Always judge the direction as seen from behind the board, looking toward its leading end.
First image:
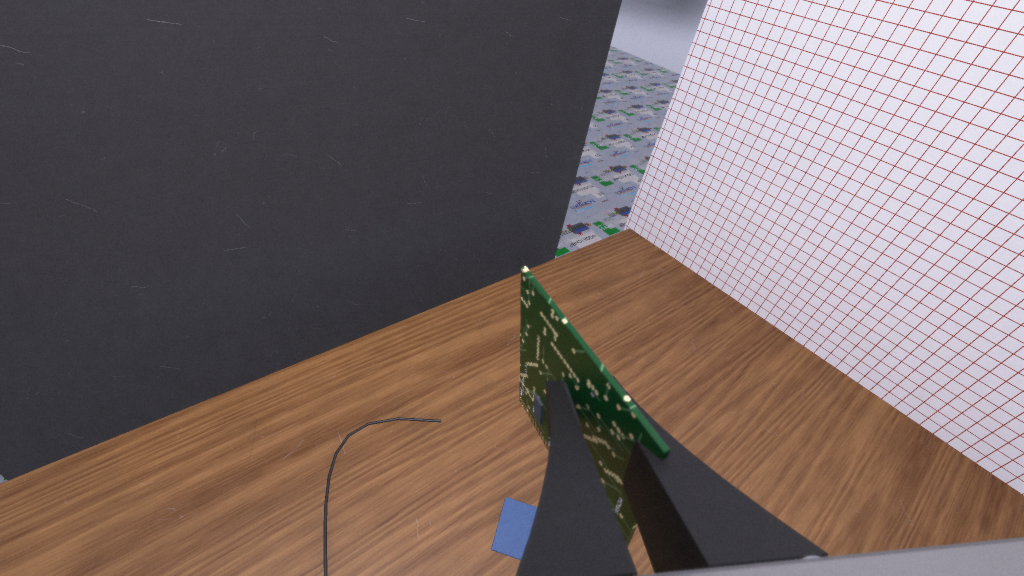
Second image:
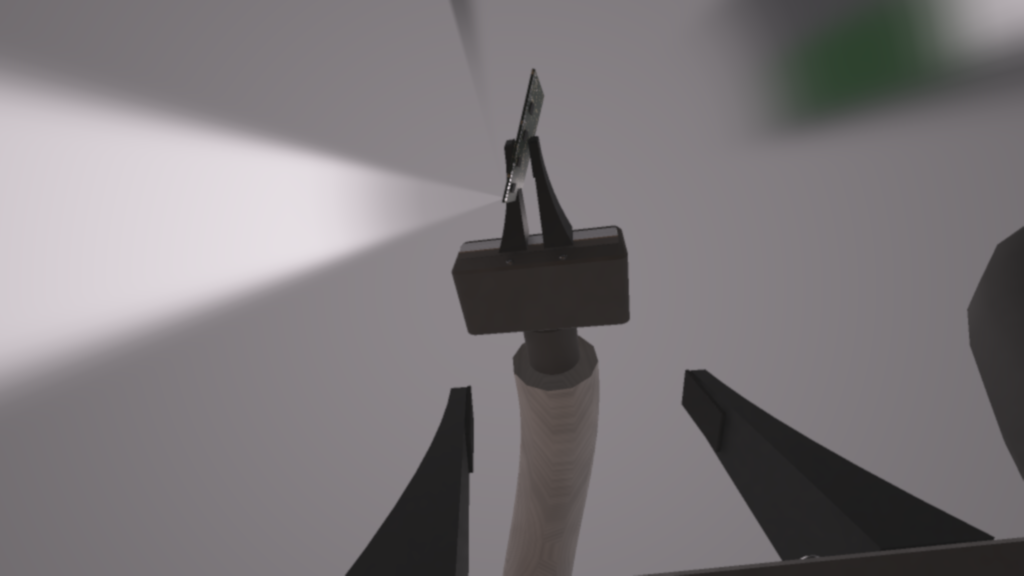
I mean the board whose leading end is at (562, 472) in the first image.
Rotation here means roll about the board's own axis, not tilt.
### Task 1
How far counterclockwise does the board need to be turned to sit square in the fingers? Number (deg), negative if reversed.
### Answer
-20.4

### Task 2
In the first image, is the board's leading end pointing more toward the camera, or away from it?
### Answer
away
